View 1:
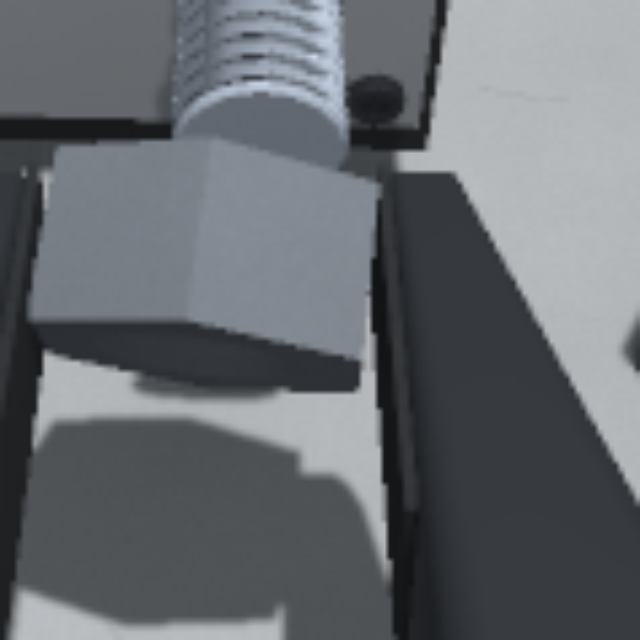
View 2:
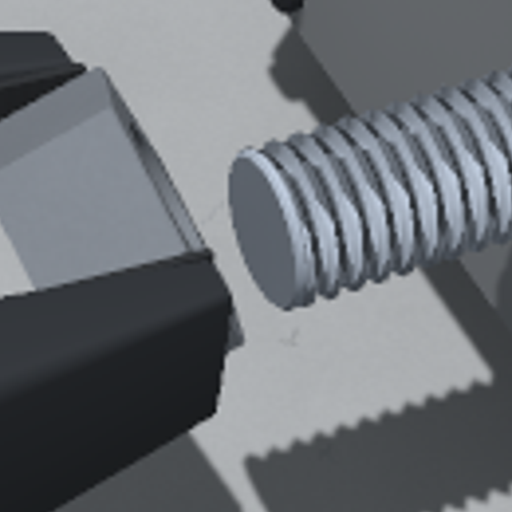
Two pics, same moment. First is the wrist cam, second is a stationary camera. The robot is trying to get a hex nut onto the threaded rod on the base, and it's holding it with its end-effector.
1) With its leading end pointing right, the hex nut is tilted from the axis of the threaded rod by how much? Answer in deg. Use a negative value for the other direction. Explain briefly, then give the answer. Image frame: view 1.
Leading end at (221, 188)
10 mm back along its center line: (204, 311)
If it were straight, that would be at (218, 289)
The difference has a component of 14.3 px left
At about 12.68 px/mm, that's 14.3 / 12.68 = 1.1 mm
Its tail end leans asin(1.1 / 10) = 6° that way, so its leading end points right
So: 6
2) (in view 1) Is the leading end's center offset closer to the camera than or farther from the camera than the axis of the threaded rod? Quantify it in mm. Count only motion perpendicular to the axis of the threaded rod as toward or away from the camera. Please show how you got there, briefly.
View 1: leading end at (221, 188), threaded rod at (260, 149)
View 2: leading end at (173, 202), threaded rod at (261, 232)
Let g be the gap along the axis, d the offset away from view 1's camera, and s the offset to the right in view 1
s ≈ -3.3 mm
In view 1 it looks 3.2 mm out along the axis: 0.76 g + 0.66 d + 0.01 s = 3.2
In view 2 it looks -5.0 mm across the axis (down is positive): 0.68 d + 0.73 s = -5.0
Solving: g = 7.6 mm, d = -3.8 mm
So: Closer, 3.8 mm
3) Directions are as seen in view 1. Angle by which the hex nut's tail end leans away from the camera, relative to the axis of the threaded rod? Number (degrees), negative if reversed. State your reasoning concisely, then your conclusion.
If it were straight, the hex nut would be seen about 50° from end-on
It's seen about 75° from end-on
Its tail end leans 75 - 50 = 25° farther from the camera, so its leading end points closer to the camera
So: 25
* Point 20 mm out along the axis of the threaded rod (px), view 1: (260, 346)
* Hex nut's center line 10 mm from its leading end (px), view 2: (78, 255)
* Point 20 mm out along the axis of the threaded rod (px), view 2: (64, 294)
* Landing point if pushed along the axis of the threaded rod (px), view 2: (247, 179)
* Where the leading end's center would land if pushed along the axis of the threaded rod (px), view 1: (223, 119)
